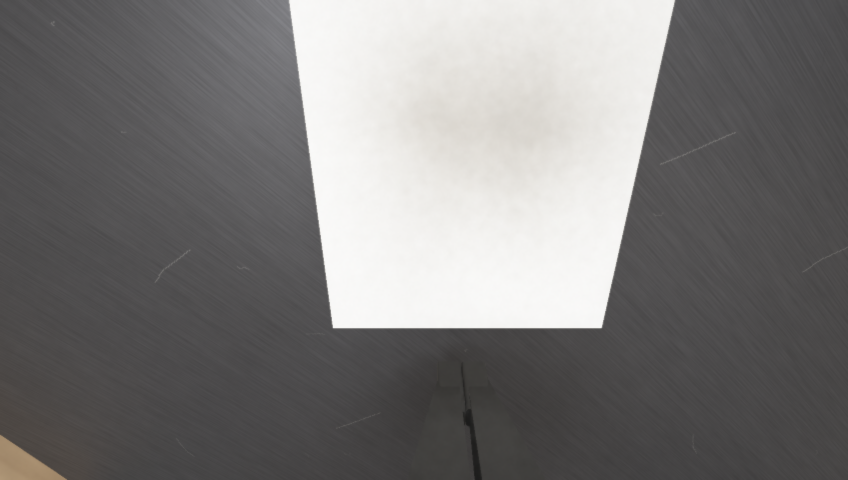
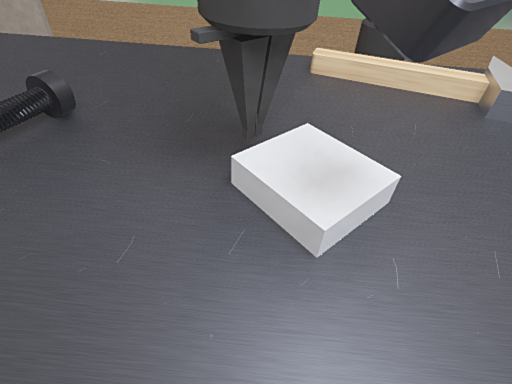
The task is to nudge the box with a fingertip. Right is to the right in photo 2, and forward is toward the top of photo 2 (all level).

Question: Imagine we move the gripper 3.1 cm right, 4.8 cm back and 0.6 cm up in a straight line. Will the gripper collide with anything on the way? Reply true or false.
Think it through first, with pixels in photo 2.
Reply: Path of the gripper's tip: (252, 135) to (298, 167)
Height above the table: 1.5 cm to 2.1 cm
After 2.1 cm, a finger hits the box at (269, 140).
Answer: true
